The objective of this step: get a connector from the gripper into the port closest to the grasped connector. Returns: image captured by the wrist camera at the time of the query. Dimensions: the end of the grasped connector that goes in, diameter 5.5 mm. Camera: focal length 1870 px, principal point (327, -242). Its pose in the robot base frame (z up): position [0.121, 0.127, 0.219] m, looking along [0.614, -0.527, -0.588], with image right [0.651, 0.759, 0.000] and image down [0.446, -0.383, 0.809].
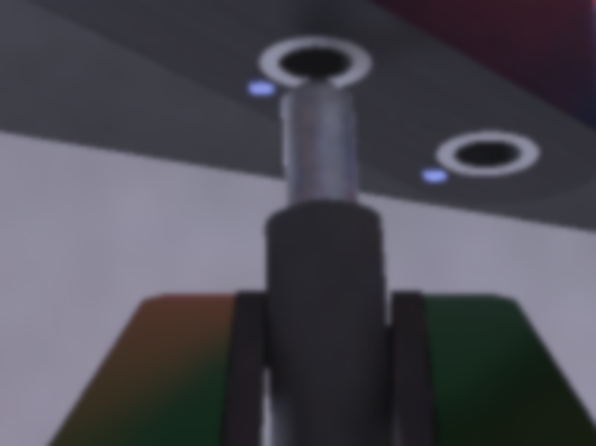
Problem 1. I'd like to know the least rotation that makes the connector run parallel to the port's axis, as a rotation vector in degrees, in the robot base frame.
[2, -1, 0]
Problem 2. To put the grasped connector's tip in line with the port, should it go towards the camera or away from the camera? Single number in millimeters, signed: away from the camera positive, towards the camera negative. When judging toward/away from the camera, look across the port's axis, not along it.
0
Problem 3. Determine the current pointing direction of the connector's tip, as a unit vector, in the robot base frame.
[-0.03, -0.04, -1.00]
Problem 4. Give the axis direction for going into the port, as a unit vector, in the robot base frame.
[0.00, 0.00, -1.00]
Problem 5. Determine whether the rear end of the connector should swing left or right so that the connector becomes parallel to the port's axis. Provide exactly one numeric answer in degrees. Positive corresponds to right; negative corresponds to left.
-3
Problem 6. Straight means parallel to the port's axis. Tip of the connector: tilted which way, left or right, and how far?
3° to the left
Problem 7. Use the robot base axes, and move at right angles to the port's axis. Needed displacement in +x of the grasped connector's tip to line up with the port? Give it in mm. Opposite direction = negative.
0
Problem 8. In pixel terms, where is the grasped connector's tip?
(317, 90)
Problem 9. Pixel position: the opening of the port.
(315, 62)
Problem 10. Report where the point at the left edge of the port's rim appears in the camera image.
(277, 62)
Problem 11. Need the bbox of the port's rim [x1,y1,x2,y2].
[277, 45, 353, 79]
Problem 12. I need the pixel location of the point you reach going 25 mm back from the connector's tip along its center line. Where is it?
(332, 412)
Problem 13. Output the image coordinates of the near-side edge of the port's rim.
(315, 45)
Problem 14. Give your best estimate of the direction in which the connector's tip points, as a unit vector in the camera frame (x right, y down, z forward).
[-0.05, -0.81, 0.59]
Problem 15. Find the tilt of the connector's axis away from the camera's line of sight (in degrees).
64°
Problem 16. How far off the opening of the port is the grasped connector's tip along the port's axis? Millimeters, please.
2 mm
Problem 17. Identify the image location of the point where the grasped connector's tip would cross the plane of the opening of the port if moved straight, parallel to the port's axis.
(317, 63)
